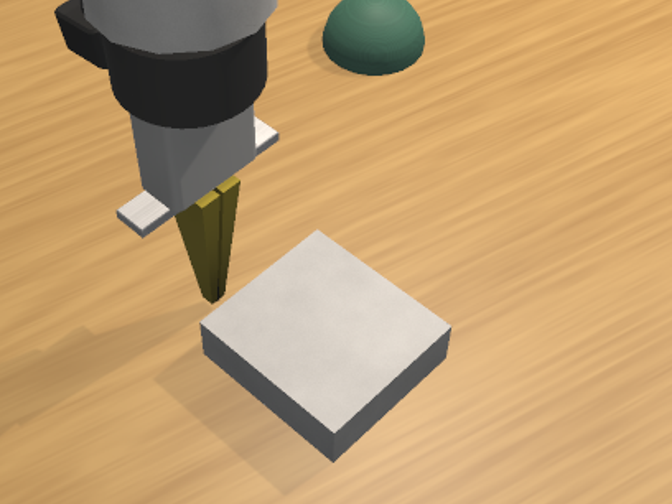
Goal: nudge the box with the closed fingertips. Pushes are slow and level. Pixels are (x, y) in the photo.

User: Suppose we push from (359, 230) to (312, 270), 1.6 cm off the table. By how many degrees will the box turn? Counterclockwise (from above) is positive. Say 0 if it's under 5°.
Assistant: 11
